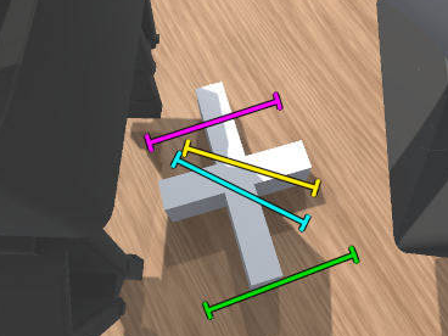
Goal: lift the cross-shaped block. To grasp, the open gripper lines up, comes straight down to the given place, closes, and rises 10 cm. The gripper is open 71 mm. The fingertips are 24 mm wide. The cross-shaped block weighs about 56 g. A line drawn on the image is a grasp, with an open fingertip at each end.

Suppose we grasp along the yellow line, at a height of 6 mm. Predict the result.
It's held firmly, and lifts cleanly.
